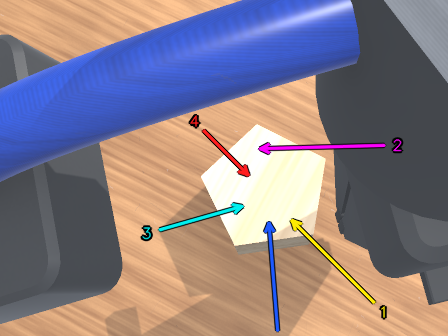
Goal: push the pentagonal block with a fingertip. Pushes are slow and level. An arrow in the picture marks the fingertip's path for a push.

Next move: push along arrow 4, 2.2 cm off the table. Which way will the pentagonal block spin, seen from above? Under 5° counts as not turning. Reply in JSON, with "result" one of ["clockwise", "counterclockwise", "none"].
{"result": "none"}
